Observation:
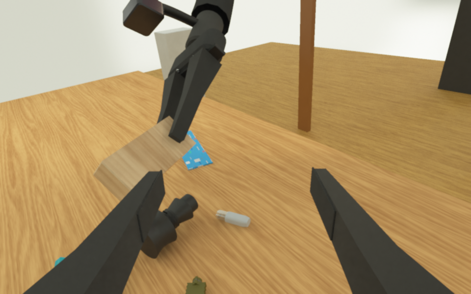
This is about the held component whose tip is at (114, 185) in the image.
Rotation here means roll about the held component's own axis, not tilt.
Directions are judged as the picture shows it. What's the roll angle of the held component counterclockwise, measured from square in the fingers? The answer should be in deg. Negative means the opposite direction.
+11.3
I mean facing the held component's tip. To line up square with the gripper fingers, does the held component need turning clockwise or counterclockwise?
clockwise
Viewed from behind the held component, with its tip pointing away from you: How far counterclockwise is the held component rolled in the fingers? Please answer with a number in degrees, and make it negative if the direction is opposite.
-11.3
